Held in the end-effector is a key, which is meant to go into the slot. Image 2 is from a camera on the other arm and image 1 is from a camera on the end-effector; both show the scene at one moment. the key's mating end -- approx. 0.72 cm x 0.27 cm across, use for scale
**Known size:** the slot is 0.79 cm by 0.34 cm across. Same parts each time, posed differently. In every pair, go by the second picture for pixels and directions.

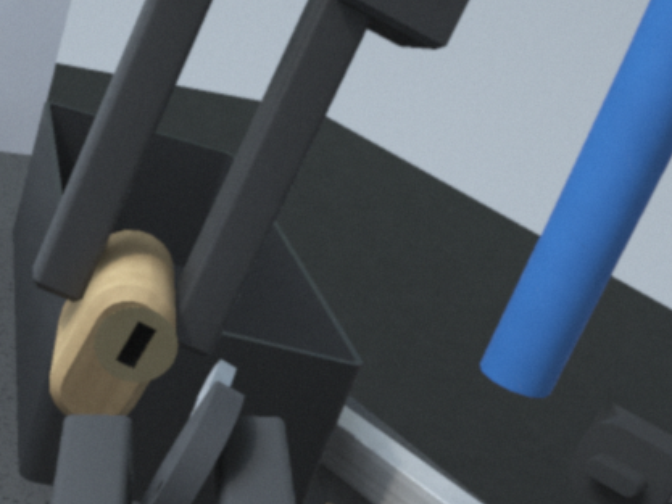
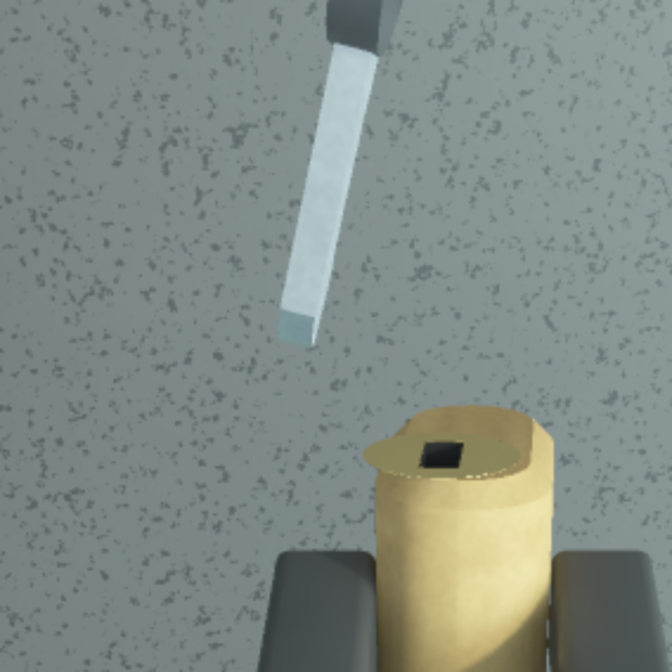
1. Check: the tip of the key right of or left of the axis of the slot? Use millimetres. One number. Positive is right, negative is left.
-11.6

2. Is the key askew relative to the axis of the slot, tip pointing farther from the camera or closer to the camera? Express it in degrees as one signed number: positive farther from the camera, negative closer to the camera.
2

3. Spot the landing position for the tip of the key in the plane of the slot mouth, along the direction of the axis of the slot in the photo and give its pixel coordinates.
(299, 473)

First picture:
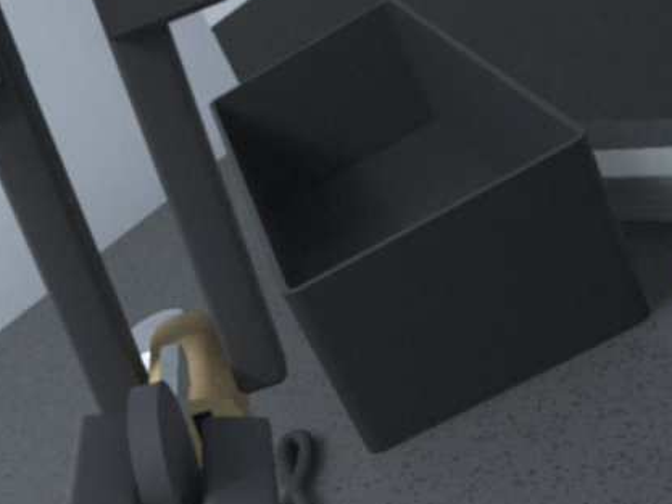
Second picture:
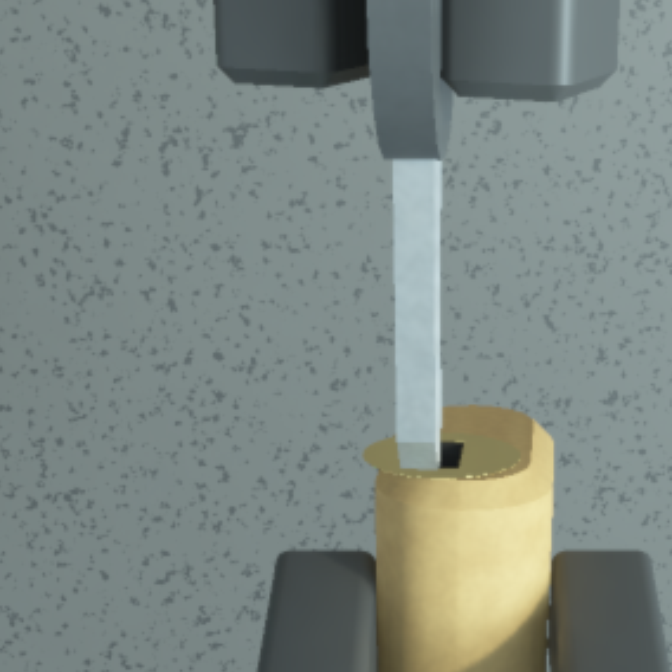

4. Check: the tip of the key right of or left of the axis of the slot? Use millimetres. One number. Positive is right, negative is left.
-1.6

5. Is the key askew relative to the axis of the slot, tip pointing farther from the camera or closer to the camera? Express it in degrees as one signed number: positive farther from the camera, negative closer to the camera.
5

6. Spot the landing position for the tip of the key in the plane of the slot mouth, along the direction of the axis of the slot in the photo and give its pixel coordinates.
(420, 523)

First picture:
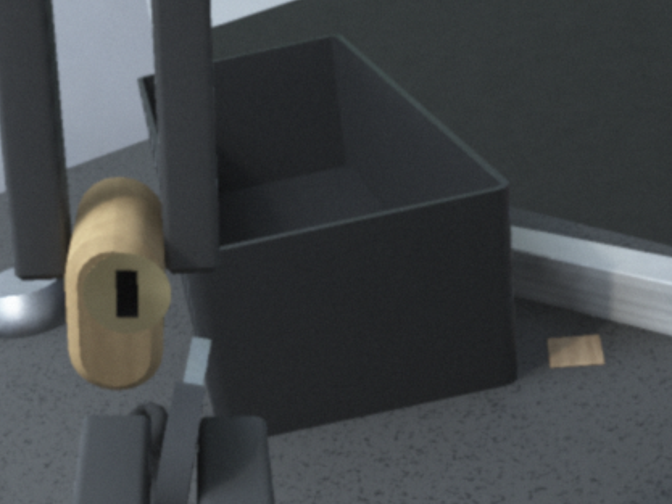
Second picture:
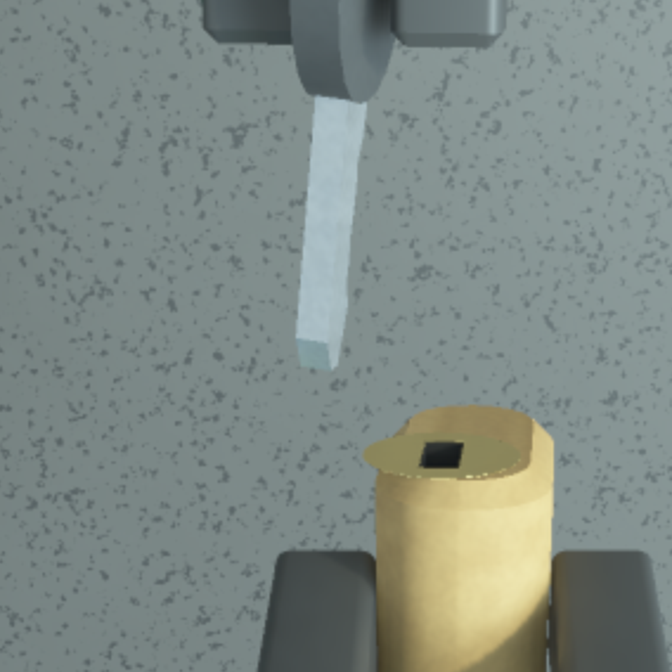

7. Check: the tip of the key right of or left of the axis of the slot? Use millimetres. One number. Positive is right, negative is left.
-10.3

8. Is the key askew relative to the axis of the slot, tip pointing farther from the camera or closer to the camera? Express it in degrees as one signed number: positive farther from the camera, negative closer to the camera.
1

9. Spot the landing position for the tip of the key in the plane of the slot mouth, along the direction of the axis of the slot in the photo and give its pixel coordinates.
(320, 430)

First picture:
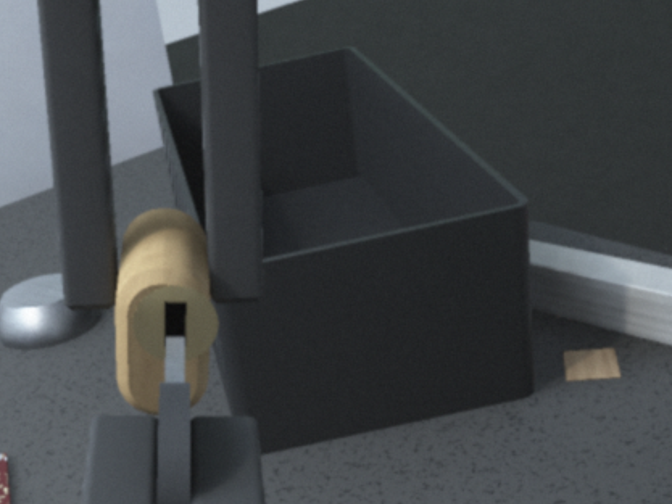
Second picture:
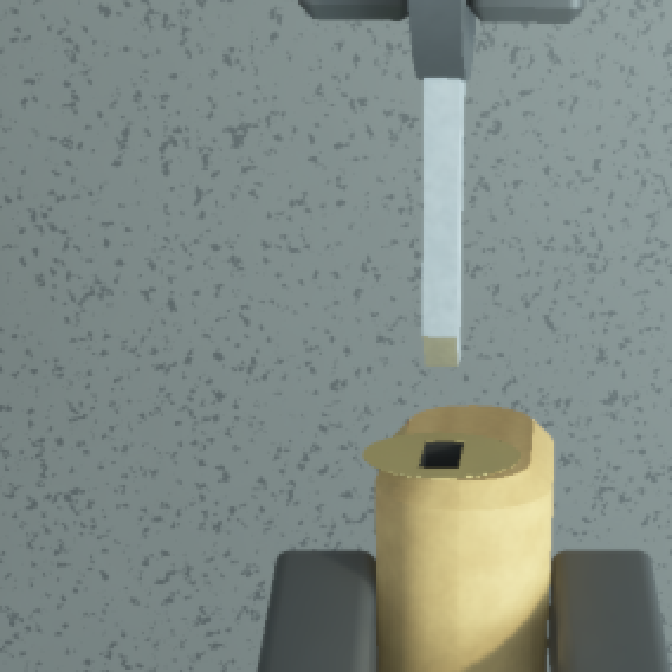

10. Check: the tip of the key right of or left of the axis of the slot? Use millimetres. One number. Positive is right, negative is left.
0.0

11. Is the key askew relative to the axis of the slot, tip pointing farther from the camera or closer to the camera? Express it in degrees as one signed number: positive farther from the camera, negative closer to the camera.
0

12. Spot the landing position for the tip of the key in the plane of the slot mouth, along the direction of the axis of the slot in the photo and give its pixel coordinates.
(441, 454)

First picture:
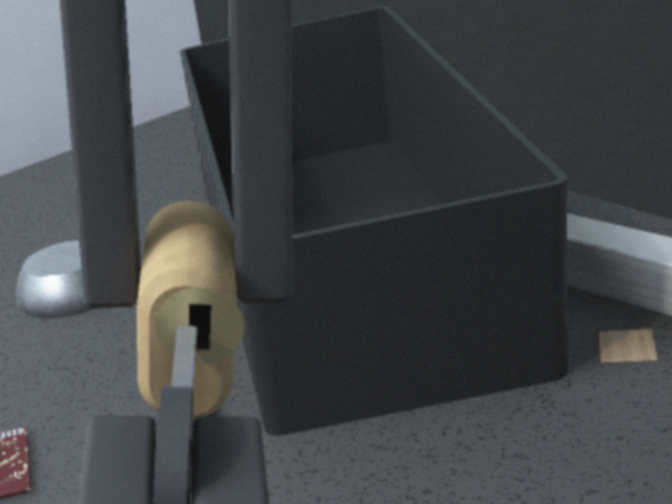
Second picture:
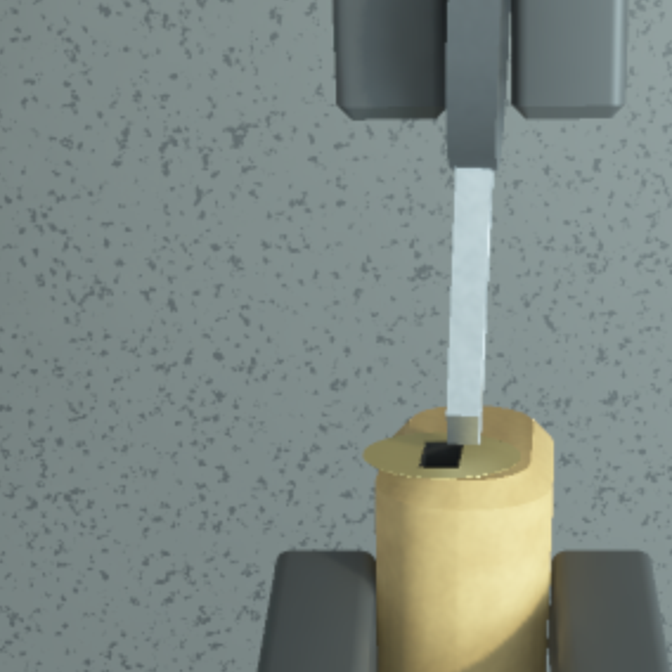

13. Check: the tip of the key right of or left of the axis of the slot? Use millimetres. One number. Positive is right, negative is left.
1.8

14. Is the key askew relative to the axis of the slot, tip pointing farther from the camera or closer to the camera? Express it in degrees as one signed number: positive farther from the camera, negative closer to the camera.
-2

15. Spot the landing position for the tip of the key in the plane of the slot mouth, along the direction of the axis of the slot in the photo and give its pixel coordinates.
(463, 452)
